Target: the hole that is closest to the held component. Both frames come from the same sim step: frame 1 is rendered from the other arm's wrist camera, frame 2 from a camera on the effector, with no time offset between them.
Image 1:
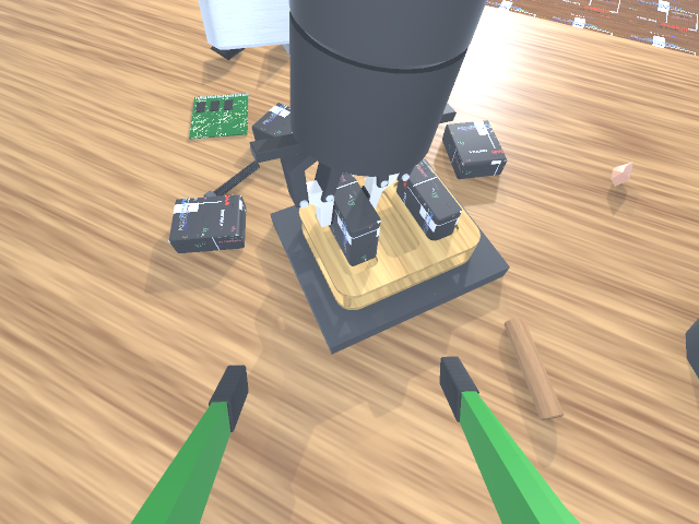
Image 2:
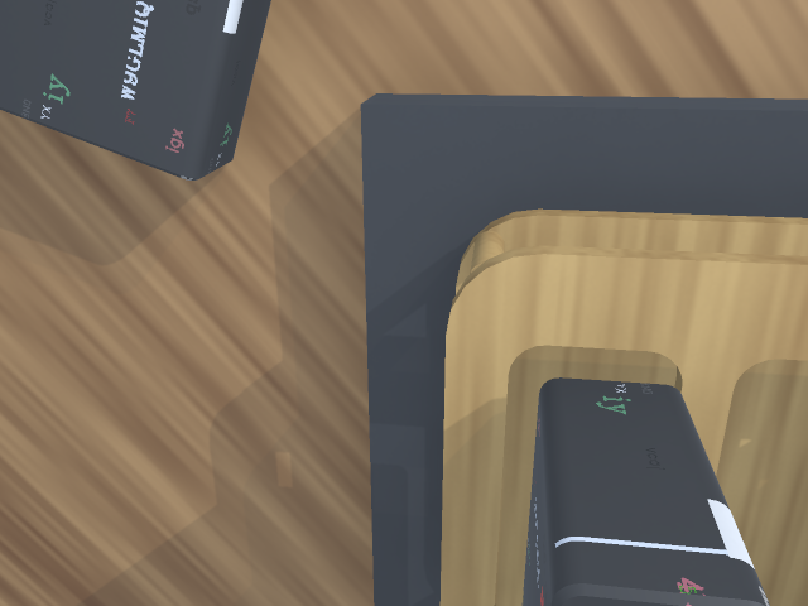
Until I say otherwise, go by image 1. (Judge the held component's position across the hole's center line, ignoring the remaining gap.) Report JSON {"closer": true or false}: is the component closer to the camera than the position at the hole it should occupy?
{"closer": false}
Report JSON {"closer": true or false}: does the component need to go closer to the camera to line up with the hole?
{"closer": true}
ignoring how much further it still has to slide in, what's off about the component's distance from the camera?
it's too far
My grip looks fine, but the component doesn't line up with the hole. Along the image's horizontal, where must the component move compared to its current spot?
To the left of it.
